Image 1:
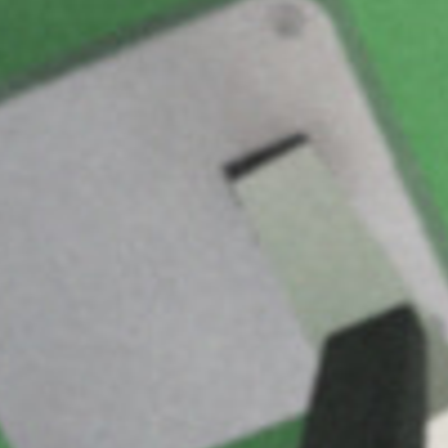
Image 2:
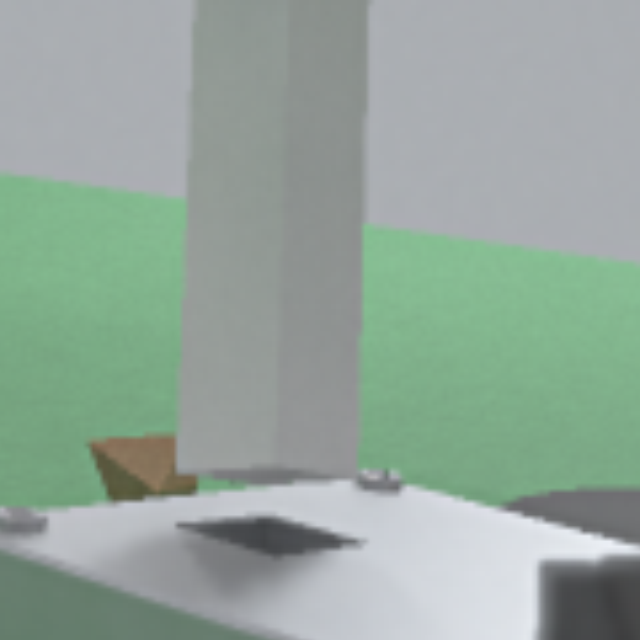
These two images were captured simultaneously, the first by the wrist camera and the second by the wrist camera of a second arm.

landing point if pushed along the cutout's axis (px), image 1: (291, 186)
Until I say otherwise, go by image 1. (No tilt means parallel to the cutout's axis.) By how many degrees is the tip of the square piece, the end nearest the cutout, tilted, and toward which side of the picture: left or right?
17° to the left
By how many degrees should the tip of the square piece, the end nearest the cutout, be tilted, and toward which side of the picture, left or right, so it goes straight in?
17° to the right
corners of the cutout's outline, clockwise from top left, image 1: (221, 166), (303, 132), (340, 211), (259, 243)
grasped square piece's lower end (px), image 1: (288, 198)
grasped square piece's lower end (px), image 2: (267, 476)
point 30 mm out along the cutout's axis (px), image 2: (304, 225)
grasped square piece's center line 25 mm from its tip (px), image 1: (330, 270)
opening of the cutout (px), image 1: (281, 188)
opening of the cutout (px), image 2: (271, 534)
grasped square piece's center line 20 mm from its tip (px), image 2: (273, 272)
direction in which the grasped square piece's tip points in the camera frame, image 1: [-0.30, -0.30, 0.91]
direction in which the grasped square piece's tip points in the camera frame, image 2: [-0.03, 0.98, -0.21]
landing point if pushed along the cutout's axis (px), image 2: (261, 530)
